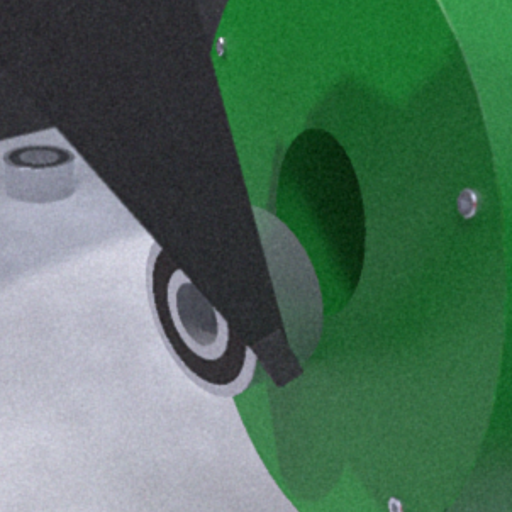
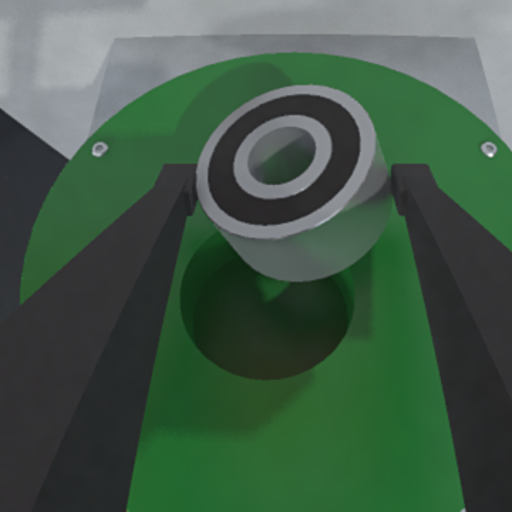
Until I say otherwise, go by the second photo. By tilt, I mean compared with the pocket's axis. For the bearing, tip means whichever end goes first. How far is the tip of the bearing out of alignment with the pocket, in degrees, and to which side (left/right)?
18.0 degrees, right
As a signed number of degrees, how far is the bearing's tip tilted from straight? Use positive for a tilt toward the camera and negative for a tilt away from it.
+4.9°
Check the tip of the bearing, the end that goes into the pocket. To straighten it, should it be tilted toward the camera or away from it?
Away from it
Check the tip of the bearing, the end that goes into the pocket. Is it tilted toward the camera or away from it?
Toward the camera
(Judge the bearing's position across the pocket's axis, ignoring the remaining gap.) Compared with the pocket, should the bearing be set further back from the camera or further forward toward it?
Further forward
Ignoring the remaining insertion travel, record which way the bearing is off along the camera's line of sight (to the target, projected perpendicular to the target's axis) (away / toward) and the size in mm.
Away, 23.2 mm
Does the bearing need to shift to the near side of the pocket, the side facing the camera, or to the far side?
near
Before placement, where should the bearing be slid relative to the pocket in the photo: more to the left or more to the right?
It should be slid more to the left.
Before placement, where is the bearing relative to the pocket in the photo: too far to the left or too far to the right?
It's too far to the right.
